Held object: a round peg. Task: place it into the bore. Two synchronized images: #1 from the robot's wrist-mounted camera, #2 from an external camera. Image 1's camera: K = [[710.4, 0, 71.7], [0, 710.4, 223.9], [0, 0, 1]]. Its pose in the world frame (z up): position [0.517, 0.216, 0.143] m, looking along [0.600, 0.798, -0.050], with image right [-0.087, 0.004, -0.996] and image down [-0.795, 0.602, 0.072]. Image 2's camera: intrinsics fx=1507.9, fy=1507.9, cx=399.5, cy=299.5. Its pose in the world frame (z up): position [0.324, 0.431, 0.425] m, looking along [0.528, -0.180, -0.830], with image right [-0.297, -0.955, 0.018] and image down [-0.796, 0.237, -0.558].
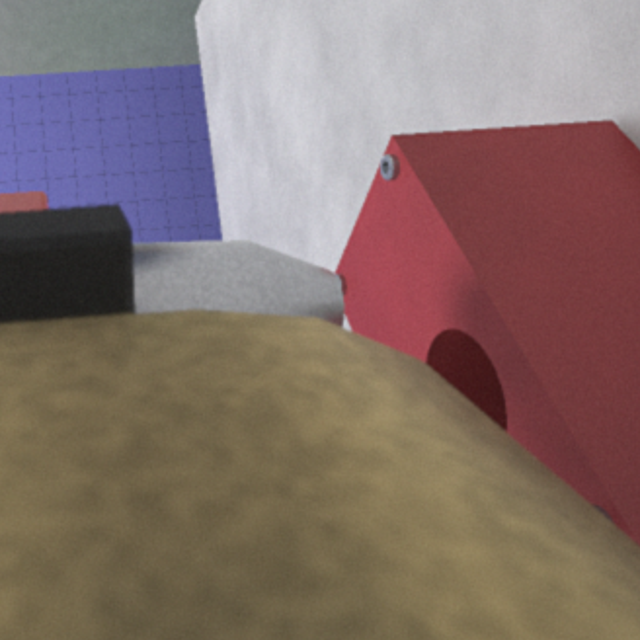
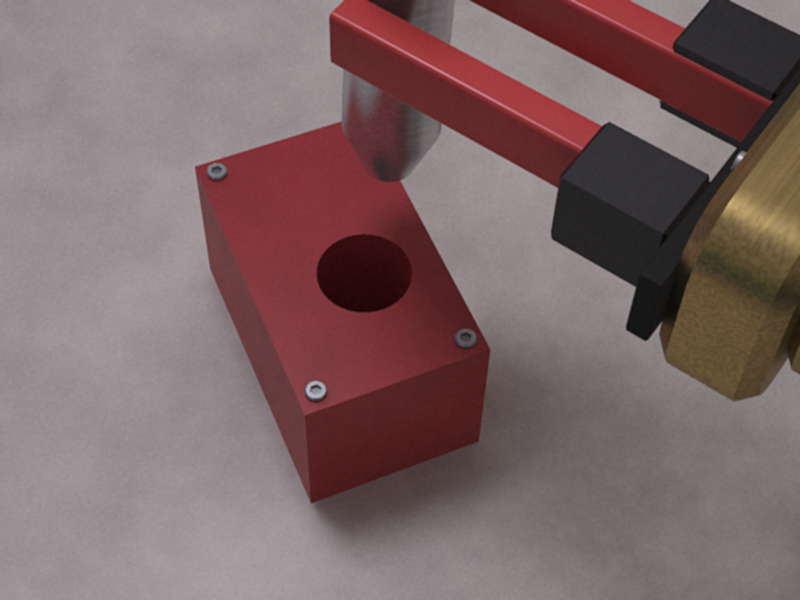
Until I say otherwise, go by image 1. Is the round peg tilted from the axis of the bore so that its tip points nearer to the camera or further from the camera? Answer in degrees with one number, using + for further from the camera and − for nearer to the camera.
+1

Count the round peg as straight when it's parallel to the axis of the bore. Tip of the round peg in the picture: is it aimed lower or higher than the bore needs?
lower

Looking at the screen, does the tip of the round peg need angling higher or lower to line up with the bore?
Higher
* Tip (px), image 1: [328, 305]
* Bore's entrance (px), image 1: [462, 396]
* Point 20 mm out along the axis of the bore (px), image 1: [370, 404]
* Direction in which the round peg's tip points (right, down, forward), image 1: [1.00, -0.02, 0.07]
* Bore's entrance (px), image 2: [364, 272]
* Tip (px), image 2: [389, 162]
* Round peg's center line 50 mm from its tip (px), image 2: [397, 36]
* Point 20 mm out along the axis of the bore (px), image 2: [364, 232]
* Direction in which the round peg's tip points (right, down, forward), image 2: [-0.05, 0.59, 0.81]
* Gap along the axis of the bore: 27 mm
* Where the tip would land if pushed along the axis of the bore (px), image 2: [387, 218]
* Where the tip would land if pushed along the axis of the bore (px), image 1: [454, 295]

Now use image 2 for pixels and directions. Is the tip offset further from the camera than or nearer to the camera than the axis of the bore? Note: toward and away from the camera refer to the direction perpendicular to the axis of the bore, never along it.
Further

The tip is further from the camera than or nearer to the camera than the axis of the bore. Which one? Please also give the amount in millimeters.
Further, 20 mm
